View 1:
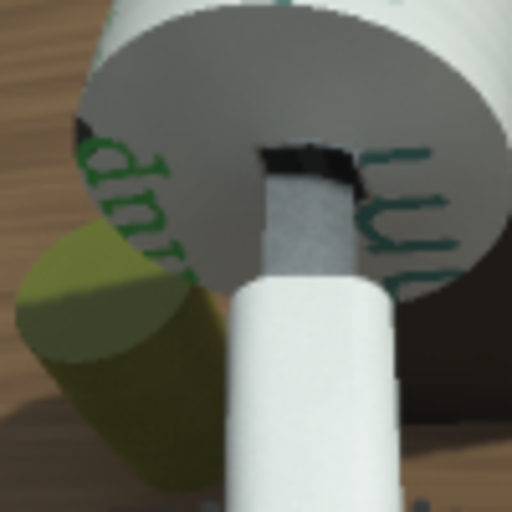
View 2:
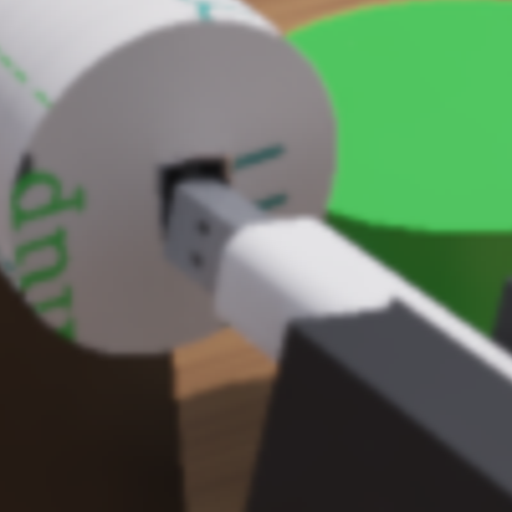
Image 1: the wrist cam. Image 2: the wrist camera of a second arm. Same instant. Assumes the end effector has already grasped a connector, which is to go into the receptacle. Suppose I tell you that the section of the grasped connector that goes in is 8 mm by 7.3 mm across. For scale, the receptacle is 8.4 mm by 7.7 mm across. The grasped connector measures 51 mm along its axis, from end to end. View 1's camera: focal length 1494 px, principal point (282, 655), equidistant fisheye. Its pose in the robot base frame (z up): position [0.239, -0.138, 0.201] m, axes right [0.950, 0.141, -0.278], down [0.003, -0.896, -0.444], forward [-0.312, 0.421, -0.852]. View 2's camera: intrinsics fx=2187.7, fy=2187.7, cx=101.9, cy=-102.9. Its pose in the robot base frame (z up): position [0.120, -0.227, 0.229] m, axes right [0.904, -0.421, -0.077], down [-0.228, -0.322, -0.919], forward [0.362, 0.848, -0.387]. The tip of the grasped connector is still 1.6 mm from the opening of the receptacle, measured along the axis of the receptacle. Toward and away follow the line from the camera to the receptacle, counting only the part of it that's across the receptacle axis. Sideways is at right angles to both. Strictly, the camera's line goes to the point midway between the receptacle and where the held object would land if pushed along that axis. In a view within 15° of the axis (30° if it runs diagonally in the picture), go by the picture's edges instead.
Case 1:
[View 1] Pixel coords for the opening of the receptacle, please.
(316, 178)
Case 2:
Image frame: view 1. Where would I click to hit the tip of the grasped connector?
(308, 206)
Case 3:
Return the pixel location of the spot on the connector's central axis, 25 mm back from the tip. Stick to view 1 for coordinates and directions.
(311, 448)
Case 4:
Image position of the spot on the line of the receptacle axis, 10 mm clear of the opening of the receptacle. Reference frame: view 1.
(300, 266)
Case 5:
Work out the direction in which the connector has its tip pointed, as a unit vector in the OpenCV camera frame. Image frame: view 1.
[0.00, -0.90, 0.43]
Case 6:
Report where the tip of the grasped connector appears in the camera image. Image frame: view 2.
(196, 215)
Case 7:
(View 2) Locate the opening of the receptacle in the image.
(196, 192)
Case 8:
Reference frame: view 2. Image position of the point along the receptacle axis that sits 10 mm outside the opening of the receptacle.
(242, 236)
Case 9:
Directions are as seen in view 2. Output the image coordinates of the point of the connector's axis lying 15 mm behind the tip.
(285, 282)
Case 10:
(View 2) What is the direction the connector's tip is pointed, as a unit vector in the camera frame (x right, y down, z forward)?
[-0.54, -0.32, 0.78]
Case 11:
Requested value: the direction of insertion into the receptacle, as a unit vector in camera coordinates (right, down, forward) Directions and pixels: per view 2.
[-0.42, -0.32, 0.85]
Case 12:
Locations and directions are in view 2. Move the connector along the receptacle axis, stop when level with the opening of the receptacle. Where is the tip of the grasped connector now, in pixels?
(189, 208)
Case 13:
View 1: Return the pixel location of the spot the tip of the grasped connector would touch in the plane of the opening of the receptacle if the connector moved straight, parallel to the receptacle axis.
(311, 192)
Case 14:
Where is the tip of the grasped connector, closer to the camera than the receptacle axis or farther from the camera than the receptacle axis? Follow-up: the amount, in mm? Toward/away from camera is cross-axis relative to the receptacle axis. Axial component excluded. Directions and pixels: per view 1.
farther, 1.9 mm
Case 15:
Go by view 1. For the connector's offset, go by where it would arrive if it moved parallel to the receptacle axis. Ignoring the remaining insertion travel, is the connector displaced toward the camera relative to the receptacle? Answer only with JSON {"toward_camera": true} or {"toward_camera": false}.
{"toward_camera": false}
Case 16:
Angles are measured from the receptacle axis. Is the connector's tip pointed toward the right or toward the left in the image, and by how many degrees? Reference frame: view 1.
Toward the left, 8.1°
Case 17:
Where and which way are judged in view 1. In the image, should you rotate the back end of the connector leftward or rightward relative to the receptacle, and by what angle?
Leftward, 8.1°
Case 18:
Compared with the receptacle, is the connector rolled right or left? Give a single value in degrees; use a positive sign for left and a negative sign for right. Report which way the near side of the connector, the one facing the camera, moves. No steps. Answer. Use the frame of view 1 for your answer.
-16.3
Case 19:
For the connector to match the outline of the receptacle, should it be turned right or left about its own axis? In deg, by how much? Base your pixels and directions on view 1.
left, 16.3°
